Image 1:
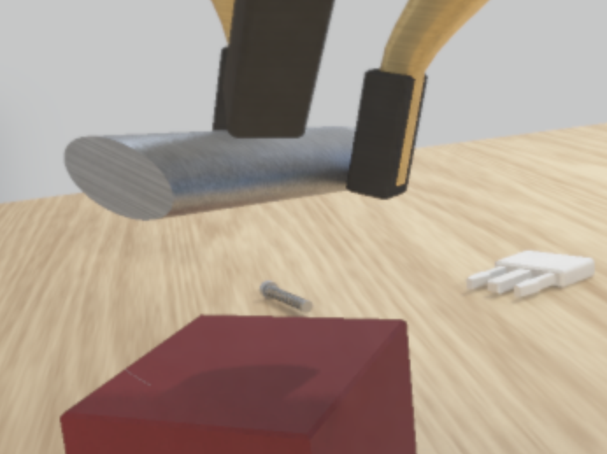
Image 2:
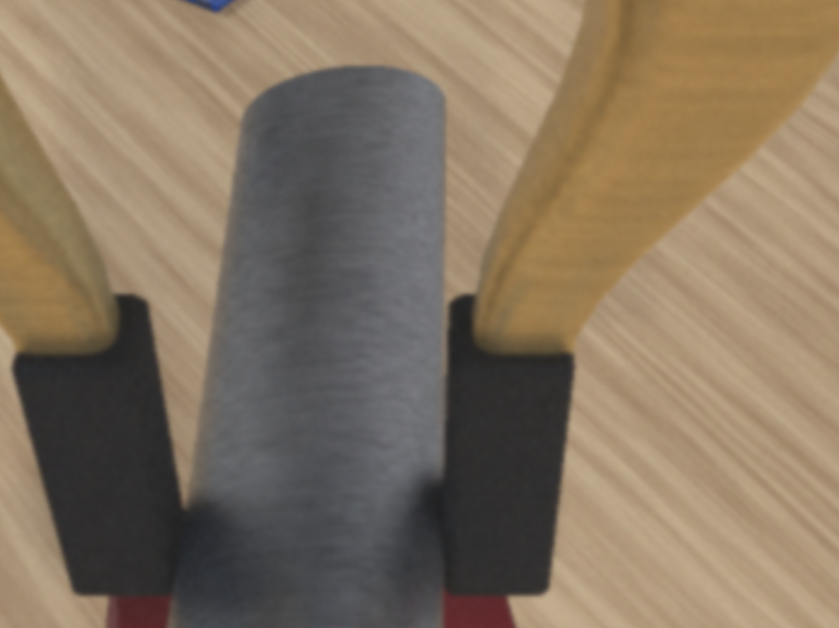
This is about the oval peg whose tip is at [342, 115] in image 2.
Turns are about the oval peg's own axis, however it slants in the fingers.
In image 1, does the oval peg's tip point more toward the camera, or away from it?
toward
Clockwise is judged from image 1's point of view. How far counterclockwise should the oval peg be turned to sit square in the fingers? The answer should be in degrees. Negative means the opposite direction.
9
